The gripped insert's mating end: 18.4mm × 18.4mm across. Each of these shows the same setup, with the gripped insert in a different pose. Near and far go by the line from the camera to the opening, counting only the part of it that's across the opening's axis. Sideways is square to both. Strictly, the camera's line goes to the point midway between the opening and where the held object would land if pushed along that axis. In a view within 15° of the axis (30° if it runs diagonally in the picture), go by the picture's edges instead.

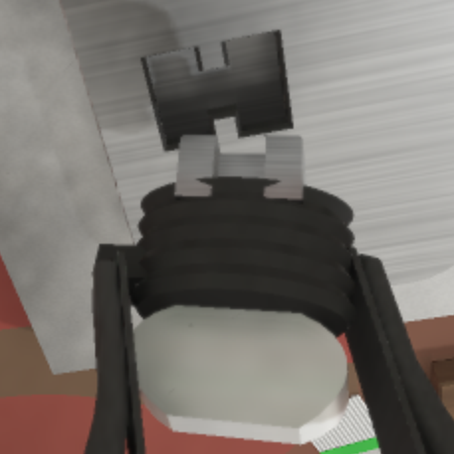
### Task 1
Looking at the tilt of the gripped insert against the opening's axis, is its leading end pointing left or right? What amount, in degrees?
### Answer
right, 14 degrees
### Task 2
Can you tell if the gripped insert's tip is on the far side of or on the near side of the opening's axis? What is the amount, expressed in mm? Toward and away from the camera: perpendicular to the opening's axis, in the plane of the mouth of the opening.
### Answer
far side, 5.8 mm
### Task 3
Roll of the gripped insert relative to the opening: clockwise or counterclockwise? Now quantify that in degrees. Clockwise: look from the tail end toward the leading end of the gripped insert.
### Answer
clockwise, 1 degree
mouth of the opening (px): [219, 94]

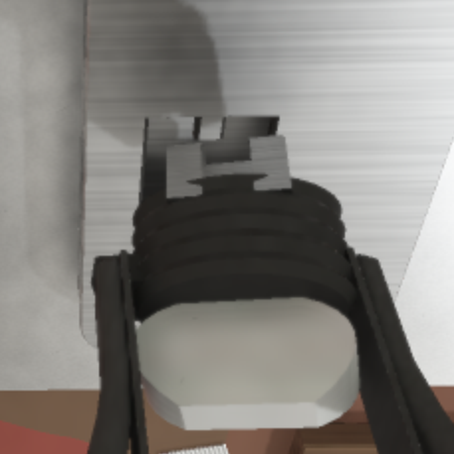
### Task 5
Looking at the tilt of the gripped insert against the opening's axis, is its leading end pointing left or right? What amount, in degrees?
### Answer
right, 6 degrees
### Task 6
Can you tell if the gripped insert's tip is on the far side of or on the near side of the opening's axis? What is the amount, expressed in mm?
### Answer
near side, 5.3 mm
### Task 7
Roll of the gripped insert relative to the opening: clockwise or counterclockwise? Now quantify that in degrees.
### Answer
counterclockwise, 13 degrees
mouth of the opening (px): [206, 163]

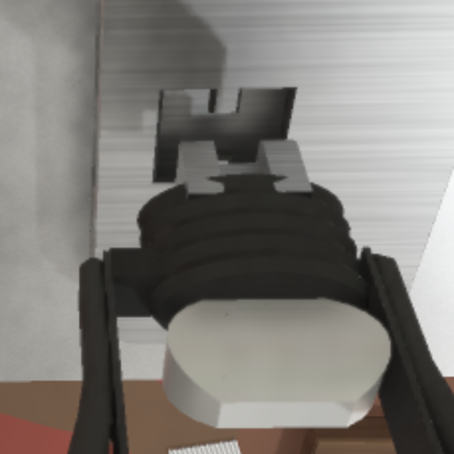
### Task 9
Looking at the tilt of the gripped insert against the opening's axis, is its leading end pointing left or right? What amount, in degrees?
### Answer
0 degrees
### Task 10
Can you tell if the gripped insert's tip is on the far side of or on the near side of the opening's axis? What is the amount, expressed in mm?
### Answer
0.0 mm
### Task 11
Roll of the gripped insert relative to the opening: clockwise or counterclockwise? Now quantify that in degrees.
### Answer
0 degrees
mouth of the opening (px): [221, 137]

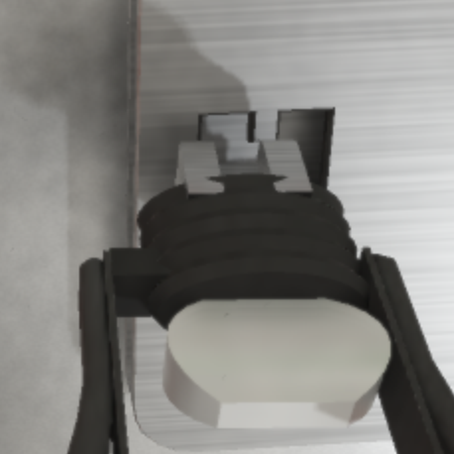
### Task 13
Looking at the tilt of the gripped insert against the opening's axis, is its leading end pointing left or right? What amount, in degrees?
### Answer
right, 10 degrees
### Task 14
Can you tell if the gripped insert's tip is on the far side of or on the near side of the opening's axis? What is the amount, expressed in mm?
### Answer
near side, 3.3 mm
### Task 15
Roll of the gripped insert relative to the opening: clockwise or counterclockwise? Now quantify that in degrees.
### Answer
0 degrees
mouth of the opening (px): [262, 170]

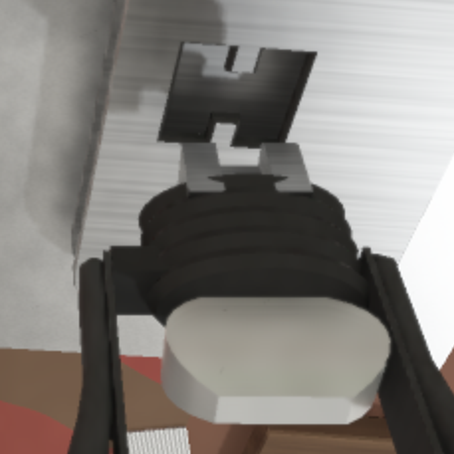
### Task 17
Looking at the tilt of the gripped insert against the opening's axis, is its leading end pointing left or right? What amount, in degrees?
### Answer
0 degrees
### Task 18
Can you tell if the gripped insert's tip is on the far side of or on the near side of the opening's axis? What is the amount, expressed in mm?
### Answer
far side, 7.3 mm
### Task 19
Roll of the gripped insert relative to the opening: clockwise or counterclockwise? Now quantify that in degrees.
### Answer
counterclockwise, 7 degrees
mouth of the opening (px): [234, 98]

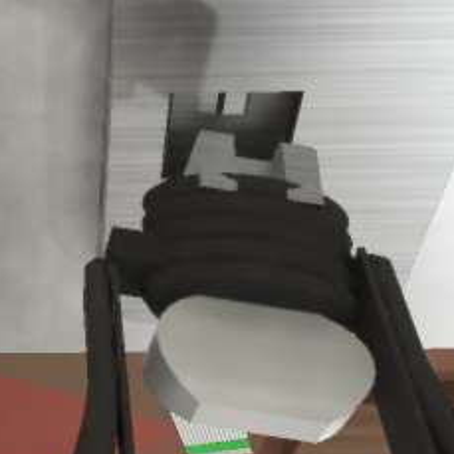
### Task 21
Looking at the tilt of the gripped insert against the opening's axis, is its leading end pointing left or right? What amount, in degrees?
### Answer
right, 7 degrees
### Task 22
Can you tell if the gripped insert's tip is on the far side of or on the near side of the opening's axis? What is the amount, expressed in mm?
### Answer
near side, 5.2 mm
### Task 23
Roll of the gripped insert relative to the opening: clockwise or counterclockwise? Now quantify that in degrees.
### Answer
clockwise, 8 degrees
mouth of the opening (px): [229, 137]

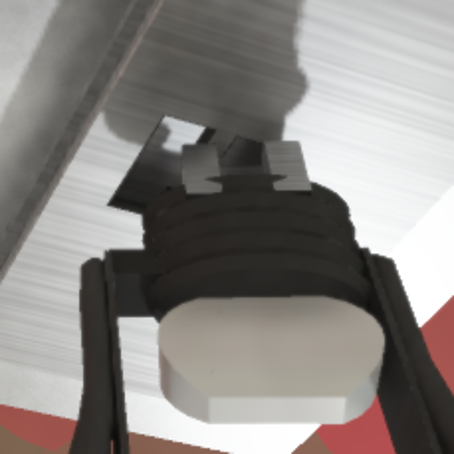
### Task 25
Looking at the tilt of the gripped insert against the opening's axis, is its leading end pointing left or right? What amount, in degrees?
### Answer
right, 3 degrees
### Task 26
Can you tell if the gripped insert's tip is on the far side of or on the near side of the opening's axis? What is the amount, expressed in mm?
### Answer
0.0 mm
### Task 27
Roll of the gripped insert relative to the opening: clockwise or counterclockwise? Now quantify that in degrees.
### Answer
counterclockwise, 27 degrees
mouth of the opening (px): [194, 178]

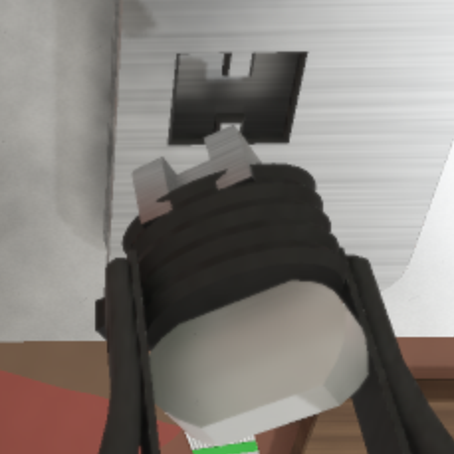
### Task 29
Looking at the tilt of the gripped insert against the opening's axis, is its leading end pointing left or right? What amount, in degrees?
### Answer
left, 3 degrees
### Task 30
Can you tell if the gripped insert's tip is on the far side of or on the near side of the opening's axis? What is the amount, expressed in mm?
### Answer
near side, 2.3 mm
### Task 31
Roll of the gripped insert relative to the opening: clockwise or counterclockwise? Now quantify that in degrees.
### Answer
counterclockwise, 31 degrees
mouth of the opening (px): [234, 100]
